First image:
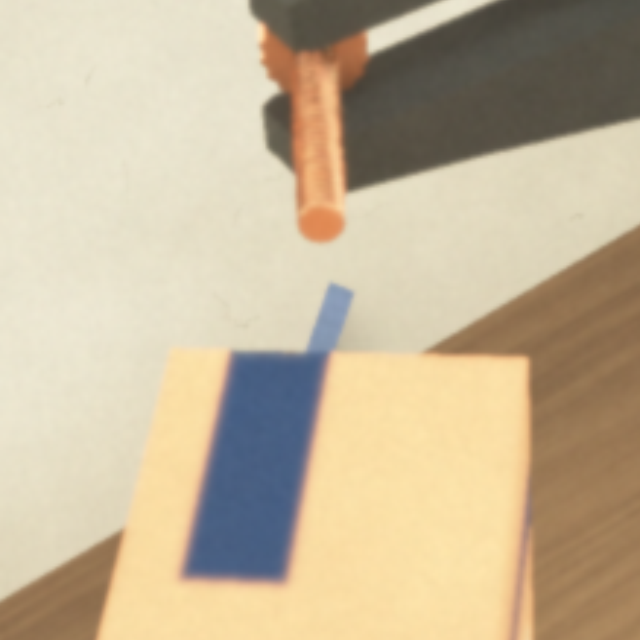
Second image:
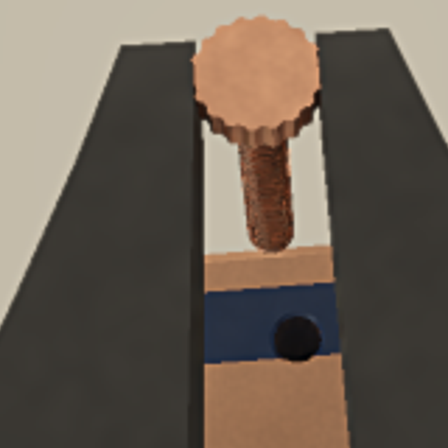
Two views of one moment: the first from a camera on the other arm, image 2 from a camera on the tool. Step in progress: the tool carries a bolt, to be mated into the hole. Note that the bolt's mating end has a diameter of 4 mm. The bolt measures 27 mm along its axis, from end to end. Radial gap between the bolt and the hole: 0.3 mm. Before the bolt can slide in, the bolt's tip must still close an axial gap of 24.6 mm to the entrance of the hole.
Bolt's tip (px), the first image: [321, 224]
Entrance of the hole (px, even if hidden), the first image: [322, 453]
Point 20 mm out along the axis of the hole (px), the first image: [357, 266]
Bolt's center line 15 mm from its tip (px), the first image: [316, 114]
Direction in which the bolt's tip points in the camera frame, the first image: [0.03, 0.79, -0.62]
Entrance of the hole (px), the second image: [297, 338]
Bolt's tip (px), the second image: [271, 233]
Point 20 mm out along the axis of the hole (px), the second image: [279, 287]
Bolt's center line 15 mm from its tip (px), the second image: [263, 150]
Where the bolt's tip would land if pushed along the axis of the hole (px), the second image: [294, 303]
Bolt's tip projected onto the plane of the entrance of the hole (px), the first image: [275, 450]
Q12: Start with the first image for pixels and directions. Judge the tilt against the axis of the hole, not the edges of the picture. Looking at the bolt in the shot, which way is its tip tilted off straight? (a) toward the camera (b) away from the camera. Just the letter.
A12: a
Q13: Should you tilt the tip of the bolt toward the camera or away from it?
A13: away
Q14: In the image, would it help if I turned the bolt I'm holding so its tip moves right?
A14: No
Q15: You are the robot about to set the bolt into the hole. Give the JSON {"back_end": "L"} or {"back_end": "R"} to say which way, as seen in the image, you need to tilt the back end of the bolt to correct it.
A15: {"back_end": "R"}
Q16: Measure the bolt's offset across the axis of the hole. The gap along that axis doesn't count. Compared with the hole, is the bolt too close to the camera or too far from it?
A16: Too far
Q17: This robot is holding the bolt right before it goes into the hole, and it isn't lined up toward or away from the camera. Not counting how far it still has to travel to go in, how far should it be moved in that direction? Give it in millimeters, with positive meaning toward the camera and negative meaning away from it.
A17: +0.7 mm
